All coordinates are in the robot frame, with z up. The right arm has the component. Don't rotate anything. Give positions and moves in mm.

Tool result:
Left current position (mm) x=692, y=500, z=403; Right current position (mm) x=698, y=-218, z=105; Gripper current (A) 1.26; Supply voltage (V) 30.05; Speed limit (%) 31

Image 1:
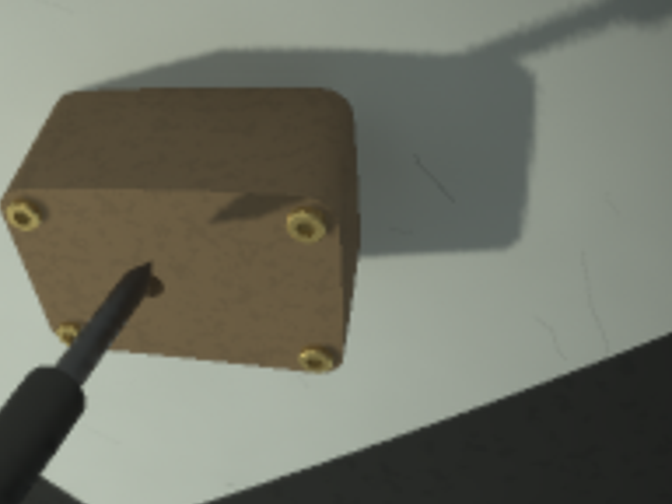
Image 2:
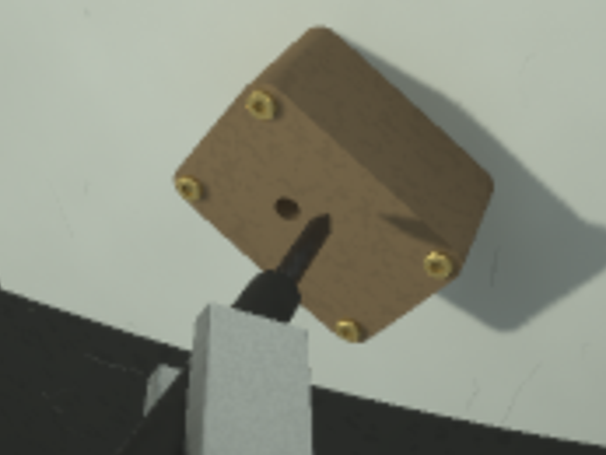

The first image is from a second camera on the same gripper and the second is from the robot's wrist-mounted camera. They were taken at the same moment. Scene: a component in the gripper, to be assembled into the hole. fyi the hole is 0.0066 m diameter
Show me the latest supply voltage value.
30.05 V
